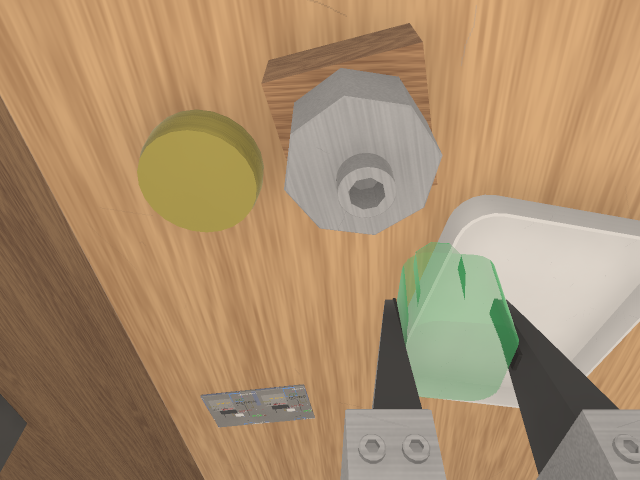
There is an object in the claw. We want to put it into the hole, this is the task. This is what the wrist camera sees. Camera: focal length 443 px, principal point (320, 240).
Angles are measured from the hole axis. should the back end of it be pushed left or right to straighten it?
right
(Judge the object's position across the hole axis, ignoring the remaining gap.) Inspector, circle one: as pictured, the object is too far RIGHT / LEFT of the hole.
Right
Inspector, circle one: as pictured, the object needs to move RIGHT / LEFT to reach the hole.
Left
